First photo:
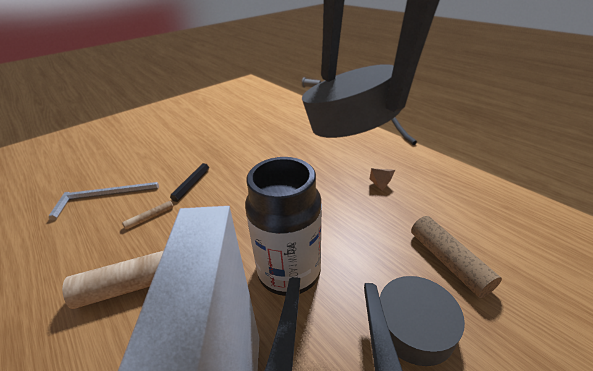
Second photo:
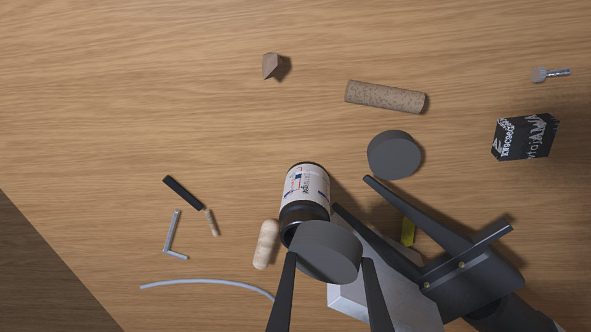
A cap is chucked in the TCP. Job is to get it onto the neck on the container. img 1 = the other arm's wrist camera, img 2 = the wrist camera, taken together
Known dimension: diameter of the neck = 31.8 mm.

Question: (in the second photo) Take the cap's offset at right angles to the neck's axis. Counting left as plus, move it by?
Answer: 15.7 mm

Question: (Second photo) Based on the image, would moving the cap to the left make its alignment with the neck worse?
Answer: No

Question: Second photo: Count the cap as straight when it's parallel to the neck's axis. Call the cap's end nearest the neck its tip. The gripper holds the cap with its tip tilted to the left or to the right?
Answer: The tip is tilted to the right.

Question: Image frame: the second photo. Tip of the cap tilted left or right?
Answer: Right

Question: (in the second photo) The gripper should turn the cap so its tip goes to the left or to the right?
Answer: So the tip goes to the left.

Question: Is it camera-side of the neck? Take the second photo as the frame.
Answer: Yes.

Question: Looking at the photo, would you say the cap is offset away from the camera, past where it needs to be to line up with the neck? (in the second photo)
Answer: No

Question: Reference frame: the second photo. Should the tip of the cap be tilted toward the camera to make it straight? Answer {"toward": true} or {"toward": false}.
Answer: {"toward": false}
